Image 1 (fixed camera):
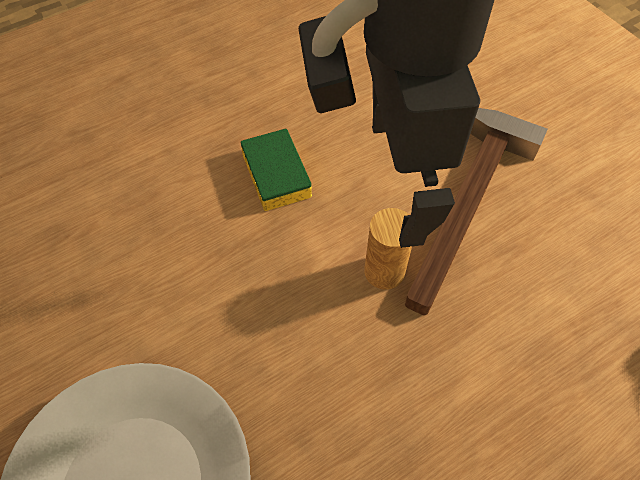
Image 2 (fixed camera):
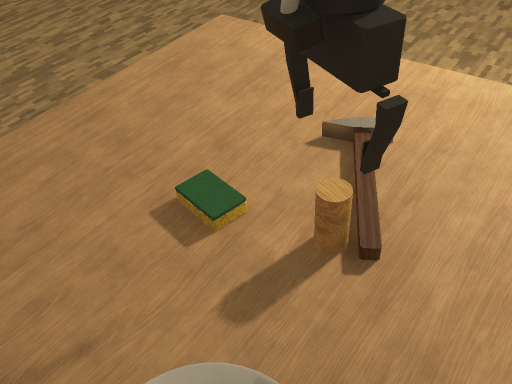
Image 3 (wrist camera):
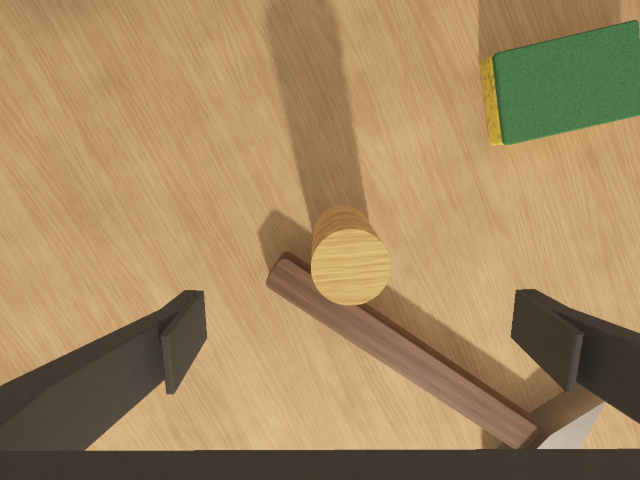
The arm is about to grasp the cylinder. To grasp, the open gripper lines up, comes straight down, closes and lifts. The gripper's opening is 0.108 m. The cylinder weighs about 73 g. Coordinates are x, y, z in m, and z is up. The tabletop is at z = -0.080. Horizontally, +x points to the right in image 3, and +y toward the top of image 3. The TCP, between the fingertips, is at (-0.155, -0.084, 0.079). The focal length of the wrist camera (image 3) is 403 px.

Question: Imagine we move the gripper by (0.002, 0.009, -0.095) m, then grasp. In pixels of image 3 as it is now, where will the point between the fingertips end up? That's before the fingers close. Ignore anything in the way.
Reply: (347, 232)

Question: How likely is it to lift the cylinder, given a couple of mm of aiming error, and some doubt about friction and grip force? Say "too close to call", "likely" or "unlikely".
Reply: likely

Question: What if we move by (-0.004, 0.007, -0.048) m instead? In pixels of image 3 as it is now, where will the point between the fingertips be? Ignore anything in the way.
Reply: (340, 259)

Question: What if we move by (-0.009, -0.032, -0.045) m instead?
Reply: (330, 338)

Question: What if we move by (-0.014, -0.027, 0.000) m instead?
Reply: (320, 383)

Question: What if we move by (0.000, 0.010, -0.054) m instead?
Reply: (348, 247)

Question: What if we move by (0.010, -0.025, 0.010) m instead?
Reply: (390, 395)

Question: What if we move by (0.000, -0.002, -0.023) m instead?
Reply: (353, 295)

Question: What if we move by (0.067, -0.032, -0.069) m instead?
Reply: (470, 317)
